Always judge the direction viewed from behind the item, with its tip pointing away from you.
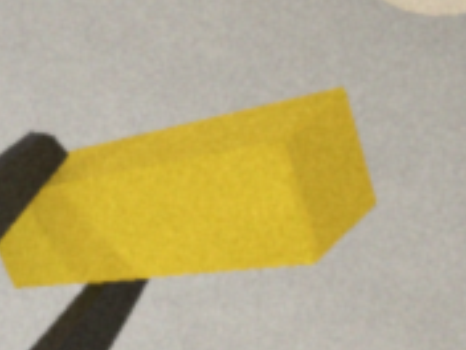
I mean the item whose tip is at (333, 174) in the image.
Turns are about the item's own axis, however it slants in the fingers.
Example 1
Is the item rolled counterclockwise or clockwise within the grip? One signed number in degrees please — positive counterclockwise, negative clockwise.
20.5
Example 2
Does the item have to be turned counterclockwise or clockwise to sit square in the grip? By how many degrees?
clockwise, 20.5°
